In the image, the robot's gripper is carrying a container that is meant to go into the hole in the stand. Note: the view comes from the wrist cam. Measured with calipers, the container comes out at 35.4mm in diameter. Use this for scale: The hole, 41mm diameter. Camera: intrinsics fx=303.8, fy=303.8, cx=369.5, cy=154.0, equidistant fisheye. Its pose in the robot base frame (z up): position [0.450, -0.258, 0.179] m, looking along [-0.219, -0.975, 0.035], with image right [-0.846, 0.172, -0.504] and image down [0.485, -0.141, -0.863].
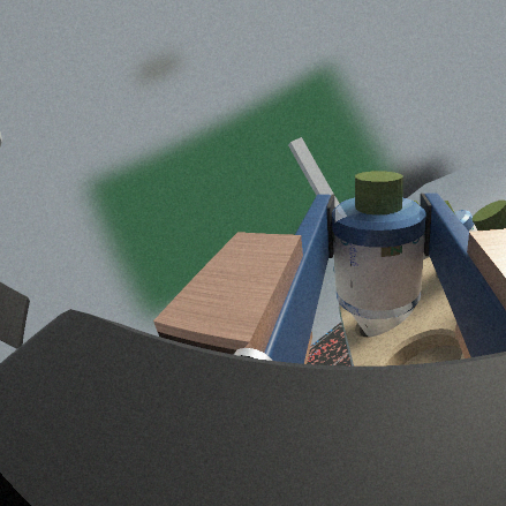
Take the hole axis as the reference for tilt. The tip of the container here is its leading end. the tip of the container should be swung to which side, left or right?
right
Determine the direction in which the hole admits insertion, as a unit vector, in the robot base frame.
[0.00, 0.00, -1.00]
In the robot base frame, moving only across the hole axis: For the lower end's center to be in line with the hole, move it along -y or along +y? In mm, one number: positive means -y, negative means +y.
-4.8
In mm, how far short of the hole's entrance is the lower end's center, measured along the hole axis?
36.6 mm
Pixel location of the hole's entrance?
(416, 361)
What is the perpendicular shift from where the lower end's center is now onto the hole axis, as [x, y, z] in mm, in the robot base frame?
[2.4, 4.8, 0.0]
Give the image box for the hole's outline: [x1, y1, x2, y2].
[376, 331, 458, 395]
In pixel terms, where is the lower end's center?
(378, 296)
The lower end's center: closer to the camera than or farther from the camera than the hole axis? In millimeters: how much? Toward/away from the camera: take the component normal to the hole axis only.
farther, 4.7 mm
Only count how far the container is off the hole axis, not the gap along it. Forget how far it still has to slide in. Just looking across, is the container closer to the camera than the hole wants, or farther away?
farther away
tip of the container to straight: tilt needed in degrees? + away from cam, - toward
-18.8°
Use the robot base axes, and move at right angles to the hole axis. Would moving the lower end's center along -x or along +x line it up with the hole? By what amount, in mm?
+x, 2.4 mm
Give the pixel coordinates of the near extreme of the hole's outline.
(433, 384)
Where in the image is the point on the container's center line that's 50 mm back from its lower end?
(378, 183)
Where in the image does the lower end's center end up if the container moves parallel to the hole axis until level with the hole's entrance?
(417, 354)
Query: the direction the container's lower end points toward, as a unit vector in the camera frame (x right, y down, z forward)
[0.01, 0.99, 0.15]
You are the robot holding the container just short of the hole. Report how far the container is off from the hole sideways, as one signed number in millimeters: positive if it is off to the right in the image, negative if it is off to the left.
+2.5 mm
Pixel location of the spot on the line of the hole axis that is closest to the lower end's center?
(375, 303)
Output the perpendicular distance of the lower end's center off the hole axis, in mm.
5.4 mm
